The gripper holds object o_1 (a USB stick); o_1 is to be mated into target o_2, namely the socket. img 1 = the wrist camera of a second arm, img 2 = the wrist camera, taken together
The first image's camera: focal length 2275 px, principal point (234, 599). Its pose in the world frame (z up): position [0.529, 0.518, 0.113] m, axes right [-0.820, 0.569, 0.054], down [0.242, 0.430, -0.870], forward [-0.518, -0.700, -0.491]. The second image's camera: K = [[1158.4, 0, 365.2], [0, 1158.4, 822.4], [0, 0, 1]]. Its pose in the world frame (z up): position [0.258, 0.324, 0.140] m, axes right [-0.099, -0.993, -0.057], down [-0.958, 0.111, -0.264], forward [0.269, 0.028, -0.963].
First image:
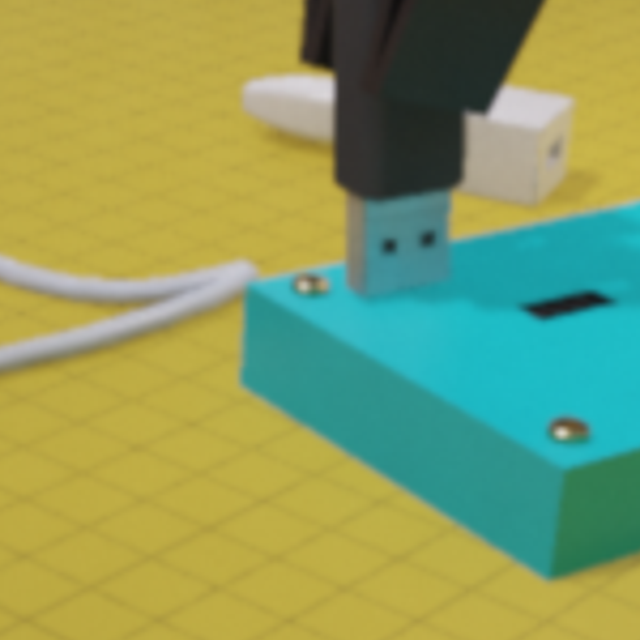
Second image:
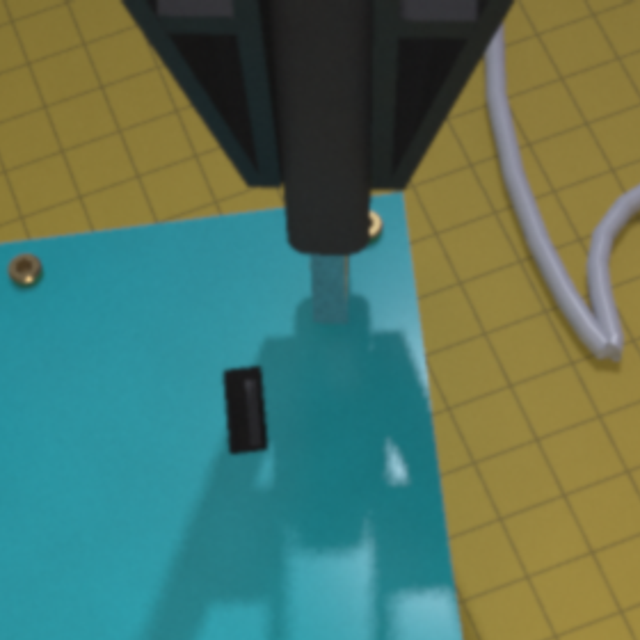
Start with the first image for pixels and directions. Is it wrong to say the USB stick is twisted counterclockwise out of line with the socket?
Yes
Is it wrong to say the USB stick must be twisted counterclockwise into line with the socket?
No
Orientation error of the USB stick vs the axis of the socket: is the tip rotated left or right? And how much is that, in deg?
right, 4.2°
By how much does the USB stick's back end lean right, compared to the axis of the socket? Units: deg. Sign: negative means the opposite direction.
-4.2
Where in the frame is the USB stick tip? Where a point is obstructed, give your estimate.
(397, 284)
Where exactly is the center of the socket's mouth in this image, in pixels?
(567, 305)
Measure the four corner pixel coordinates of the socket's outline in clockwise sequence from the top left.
(513, 307), (592, 288), (621, 303), (542, 322)
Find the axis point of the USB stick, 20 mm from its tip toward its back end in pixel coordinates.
(400, 117)
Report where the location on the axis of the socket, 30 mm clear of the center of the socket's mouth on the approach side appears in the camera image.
(601, 54)
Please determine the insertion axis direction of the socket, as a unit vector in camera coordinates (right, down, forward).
[-0.05, 0.87, 0.49]
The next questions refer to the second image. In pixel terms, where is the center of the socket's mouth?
(245, 409)
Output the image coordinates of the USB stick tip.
(331, 286)
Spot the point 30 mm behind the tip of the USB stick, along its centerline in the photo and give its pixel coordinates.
(325, 71)
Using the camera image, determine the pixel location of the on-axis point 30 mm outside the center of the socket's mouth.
(199, 230)
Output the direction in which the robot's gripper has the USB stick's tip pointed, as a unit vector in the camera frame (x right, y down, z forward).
[-0.01, 0.31, 0.95]
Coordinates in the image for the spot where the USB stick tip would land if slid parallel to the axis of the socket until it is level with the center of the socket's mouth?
(332, 292)
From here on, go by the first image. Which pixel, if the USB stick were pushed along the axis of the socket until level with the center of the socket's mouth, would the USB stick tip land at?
(396, 292)
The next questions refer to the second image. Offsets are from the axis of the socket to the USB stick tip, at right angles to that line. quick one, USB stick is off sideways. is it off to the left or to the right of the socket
to the right
